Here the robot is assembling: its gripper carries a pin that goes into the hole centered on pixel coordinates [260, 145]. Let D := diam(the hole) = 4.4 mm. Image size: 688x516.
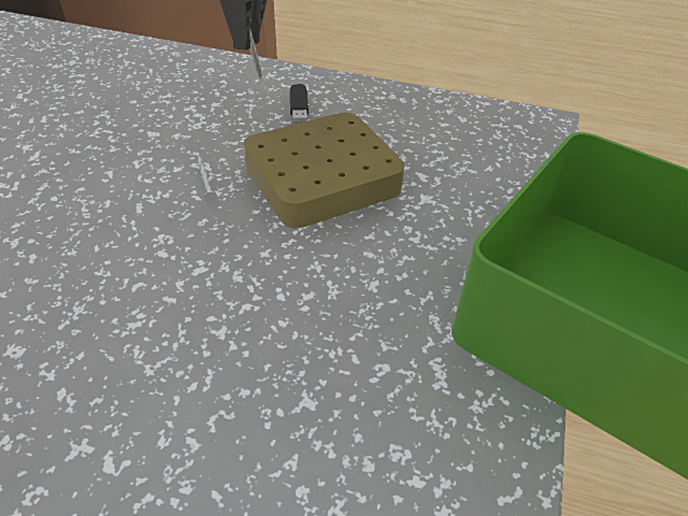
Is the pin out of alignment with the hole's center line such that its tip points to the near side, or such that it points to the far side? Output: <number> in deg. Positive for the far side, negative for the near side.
19

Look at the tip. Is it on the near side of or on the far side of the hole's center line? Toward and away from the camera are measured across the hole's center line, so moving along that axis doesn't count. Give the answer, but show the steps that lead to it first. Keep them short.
Tip at [261, 79], hole at [260, 145]
Gap along the axis ≈ 46.6 mm
Pushed straight in, it lands at [266, 137]
Its miss has a component of 7.8 px to the far side
Scale that way ≈ 0.76 px/mm
Offset = 7.8 / 0.76 = 10.3 mm
Answer: Far side

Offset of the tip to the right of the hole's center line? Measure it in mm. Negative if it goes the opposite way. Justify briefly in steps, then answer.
Tip at [261, 79], hole at [260, 145]
Gap along the axis ≈ 46.6 mm
Pushed straight in, it lands at [266, 137]
Its miss has a component of 6.1 px right
Scale that way ≈ 1.36 px/mm
Offset = 6.1 / 1.36 = 4.5 mm
Answer: 4.5

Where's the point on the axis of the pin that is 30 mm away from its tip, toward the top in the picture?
[252, 46]

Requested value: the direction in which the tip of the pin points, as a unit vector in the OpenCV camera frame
[0.07, 0.42, 0.90]

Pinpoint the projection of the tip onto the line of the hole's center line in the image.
[255, 87]
